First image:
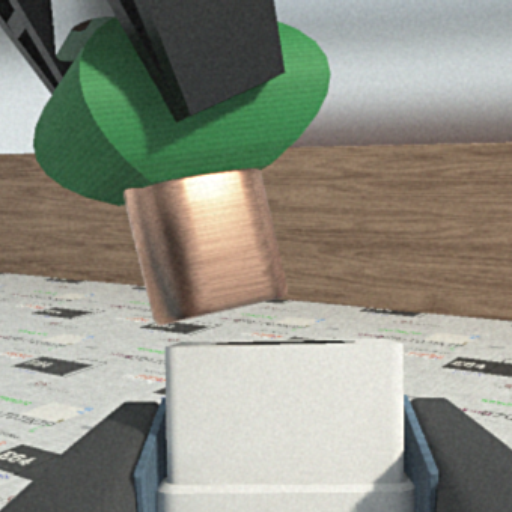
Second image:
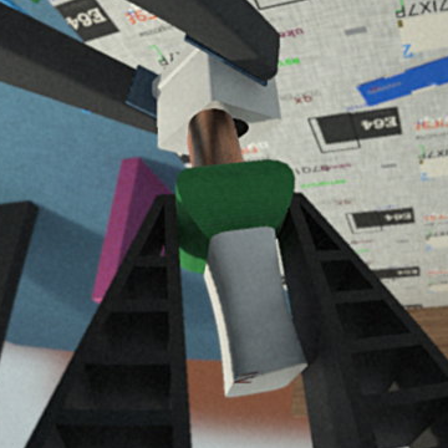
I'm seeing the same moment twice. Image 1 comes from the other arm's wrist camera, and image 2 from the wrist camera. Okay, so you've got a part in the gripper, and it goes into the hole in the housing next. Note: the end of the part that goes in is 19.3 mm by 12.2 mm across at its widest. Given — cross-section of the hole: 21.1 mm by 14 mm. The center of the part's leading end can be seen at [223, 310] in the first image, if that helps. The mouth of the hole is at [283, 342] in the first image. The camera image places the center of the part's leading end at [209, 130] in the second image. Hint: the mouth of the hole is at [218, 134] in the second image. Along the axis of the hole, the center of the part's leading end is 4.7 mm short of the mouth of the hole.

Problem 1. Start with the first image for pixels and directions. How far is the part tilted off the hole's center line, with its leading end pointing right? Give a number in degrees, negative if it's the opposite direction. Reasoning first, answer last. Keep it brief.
Leading end at [223, 310]
20 mm back along its center line: [188, 165]
If it were straight, that would be at [220, 161]
The difference has a component of 32.0 px left
At about 7.45 px/mm, that's 32.0 / 7.45 = 4.3 mm
Its tail end leans asin(4.3 / 20) = 12° that way, so its leading end points right
Final answer: 12
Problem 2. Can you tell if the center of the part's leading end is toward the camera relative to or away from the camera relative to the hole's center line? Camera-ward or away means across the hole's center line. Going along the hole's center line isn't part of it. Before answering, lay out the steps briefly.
The first image: leading end at [223, 310], hole at [283, 342]
The second image: leading end at [209, 130], hole at [218, 134]
Let g be the gap along the axis, d the offset away from the first image's camera, and s the offset to the right in the first image
s ≈ -8.3 mm
In the first image it looks 4.4 mm out along the axis: 1.0 g + 0.04 d = 4.4
In the second image it looks -2.4 mm across the axis (right is positive): 0.82 d - 0.57 s = -2.4
Solving: g = 4.7 mm, d = -8.7 mm
Final answer: toward
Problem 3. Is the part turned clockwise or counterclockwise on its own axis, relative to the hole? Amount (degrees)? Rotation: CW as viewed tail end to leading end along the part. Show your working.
Across its leading end, its midline runs from [162, 324] to [280, 297]
Matched to the hole, that would run from [158, 326] to [288, 295]
So it's rolled about 28° counterclockwise
Final answer: 28 degrees counterclockwise
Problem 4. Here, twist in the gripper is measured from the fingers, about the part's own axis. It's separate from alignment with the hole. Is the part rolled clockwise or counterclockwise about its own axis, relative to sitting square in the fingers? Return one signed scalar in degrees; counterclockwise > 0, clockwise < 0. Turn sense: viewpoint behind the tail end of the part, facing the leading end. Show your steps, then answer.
Across its leading end, its midline runs from [162, 324] to [280, 297]
Square in the fingers, that would run from [161, 324] to [281, 297]
So it's rolled about 1° counterclockwise
Final answer: 1
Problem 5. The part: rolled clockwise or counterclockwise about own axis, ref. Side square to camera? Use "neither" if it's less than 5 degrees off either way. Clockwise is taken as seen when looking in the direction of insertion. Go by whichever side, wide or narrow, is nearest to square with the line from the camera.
counterclockwise
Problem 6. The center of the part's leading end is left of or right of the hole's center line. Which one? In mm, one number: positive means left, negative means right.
8.3
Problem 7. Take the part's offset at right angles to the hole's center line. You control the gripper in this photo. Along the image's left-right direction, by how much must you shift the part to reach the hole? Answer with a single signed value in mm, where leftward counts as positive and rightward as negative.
-8.3 mm
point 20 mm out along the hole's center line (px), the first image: [281, 204]
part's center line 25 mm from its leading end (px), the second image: [227, 209]
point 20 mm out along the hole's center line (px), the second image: [223, 197]
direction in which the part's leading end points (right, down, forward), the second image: [-0.13, -0.82, 0.56]
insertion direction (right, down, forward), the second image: [-0.02, -0.92, 0.40]
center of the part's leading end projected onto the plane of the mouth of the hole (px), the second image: [208, 115]
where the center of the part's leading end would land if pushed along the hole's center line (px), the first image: [223, 345]
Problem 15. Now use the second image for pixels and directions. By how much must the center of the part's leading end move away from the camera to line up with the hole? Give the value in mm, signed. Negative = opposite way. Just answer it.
11.7
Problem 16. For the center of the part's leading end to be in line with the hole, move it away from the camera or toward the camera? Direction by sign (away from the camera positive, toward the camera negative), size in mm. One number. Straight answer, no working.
11.7
